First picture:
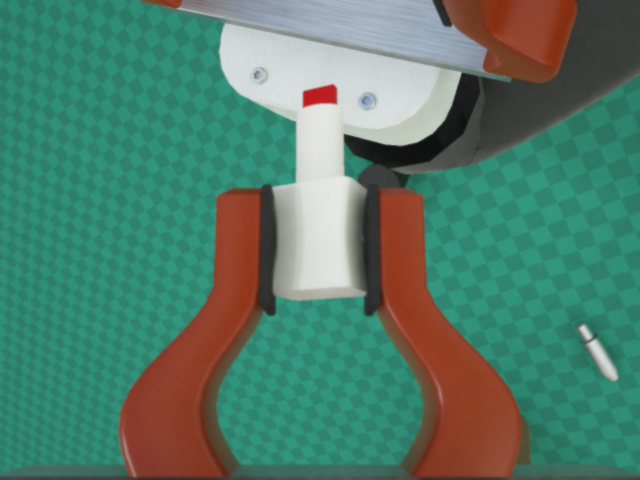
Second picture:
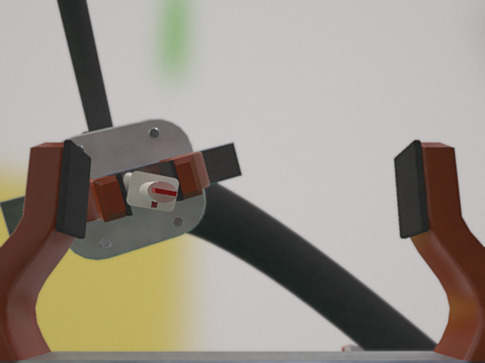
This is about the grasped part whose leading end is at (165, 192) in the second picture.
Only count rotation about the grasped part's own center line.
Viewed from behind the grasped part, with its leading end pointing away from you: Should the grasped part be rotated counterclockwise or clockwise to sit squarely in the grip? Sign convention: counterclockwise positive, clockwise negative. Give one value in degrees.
-26
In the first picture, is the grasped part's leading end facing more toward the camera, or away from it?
away
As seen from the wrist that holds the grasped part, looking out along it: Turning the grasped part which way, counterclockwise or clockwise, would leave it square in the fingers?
clockwise
